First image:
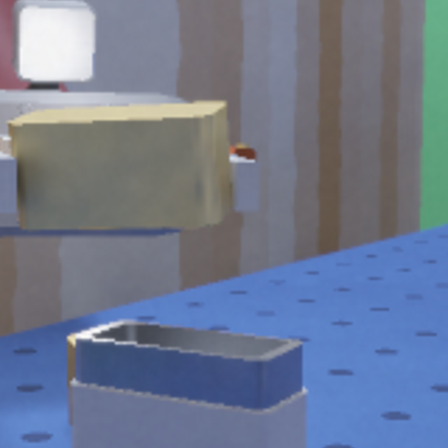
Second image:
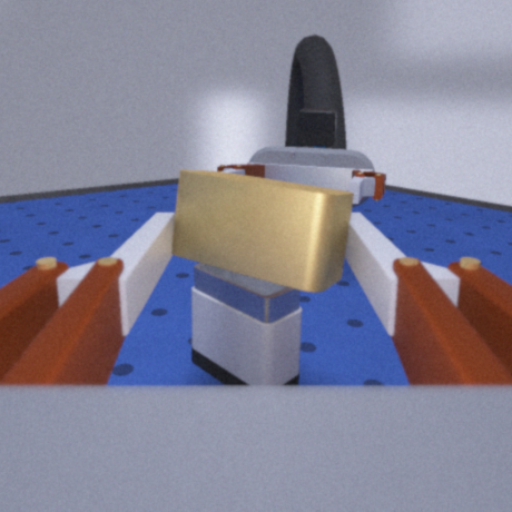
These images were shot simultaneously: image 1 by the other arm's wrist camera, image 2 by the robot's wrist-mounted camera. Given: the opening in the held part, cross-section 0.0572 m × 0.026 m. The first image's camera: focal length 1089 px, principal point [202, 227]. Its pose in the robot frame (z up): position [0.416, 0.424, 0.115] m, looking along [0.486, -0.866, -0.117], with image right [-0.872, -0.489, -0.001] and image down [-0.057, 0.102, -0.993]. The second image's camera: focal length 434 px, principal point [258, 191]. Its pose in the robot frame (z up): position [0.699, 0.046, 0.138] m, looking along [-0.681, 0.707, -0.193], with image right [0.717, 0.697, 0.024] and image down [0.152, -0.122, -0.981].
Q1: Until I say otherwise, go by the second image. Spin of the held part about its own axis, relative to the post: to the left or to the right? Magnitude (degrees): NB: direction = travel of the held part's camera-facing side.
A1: Right, 16.5°
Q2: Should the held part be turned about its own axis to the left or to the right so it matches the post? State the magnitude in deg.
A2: Left, 16.5°
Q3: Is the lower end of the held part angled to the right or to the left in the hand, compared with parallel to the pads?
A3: Left
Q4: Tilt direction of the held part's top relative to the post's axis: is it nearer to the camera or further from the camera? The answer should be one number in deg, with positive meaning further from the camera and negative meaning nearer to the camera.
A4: 5.7
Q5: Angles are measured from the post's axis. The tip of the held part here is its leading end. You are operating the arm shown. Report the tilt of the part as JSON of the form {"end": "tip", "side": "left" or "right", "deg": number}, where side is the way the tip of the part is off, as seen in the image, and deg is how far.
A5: {"end": "tip", "side": "left", "deg": 5.8}
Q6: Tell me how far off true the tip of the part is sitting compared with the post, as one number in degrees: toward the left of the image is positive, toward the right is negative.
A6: 5.8°
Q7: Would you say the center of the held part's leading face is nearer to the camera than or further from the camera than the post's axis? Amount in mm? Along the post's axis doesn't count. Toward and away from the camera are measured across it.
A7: Nearer, 53.6 mm
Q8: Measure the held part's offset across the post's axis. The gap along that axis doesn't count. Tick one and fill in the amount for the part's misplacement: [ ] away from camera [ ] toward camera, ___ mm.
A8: Toward camera, 53.6 mm
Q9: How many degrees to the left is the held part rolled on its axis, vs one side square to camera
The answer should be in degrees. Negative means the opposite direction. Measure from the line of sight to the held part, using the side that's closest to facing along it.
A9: 25.9
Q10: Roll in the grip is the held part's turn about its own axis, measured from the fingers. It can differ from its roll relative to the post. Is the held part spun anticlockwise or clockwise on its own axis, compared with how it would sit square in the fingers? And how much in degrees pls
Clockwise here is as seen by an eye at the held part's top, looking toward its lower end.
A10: Clockwise, 27.3°
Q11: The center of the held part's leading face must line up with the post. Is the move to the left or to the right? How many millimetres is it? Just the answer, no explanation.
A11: Left, 4.1 mm
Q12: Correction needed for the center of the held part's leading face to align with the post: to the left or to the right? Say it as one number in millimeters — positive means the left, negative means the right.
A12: 4.1
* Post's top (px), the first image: [187, 338]
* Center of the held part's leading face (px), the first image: [127, 216]
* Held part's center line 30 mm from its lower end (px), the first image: [118, 116]
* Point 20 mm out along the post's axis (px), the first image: [187, 260]
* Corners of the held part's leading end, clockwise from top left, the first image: [13, 231], [48, 207], [236, 203], [217, 227]
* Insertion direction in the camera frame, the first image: [0.00, 0.99, 0.12]
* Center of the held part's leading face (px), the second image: [254, 264]
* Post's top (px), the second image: [244, 274]
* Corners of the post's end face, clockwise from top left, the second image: [191, 265], [225, 255], [303, 284], [268, 300]
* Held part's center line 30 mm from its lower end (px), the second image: [264, 184]
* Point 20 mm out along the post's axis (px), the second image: [245, 236]
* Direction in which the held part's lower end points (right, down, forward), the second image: [-0.12, 0.99, 0.09]
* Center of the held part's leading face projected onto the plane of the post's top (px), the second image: [253, 329]
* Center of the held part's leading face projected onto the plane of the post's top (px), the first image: [128, 302]
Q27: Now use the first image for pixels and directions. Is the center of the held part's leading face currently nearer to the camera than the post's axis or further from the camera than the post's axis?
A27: Further
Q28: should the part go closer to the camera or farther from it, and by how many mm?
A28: closer to the camera, 51.2 mm
